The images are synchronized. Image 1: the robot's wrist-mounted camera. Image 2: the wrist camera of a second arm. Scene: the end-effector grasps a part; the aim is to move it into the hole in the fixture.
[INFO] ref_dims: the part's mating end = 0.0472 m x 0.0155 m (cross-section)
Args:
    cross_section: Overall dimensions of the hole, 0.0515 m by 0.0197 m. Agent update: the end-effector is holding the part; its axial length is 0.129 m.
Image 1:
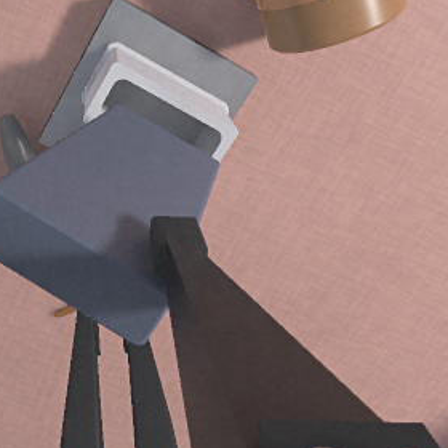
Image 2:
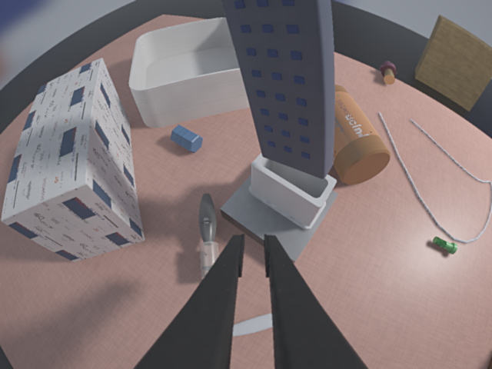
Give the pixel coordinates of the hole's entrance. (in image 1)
(160, 126)

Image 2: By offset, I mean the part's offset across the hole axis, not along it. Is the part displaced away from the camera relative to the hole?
No

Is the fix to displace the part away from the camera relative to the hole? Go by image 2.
Yes

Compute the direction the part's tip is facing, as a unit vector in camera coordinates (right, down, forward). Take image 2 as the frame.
[0.21, 0.62, 0.75]

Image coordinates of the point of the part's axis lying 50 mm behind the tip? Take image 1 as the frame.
(134, 179)

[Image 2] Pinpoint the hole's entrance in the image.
(294, 172)

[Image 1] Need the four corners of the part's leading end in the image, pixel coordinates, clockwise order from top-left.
(117, 104), (219, 163), (200, 193), (101, 134)

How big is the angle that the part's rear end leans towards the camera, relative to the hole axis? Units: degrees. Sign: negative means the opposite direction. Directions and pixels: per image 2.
-3.3

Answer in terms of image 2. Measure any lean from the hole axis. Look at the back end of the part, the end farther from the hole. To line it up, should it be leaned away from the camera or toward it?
Toward it

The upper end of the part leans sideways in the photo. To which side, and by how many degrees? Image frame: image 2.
Left, 14.3°

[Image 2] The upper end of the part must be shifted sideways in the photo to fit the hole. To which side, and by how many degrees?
Right, 14.3°

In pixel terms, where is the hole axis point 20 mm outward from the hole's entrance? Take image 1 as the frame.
(164, 140)

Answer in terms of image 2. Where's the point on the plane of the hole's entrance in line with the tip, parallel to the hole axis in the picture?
(292, 176)

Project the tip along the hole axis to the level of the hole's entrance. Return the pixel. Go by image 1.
(156, 134)

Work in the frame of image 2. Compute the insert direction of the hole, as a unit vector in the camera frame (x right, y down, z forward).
[-0.01, 0.53, 0.85]

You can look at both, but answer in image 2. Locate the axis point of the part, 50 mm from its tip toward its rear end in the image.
(288, 94)

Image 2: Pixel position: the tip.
(296, 160)

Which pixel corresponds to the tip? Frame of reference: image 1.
(159, 148)

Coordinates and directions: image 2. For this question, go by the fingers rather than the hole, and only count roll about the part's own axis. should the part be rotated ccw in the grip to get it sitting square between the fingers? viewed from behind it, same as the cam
yes

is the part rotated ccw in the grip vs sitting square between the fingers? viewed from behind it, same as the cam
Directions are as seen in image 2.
no

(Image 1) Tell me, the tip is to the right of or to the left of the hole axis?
left

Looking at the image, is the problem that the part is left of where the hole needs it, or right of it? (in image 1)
It's left of it.
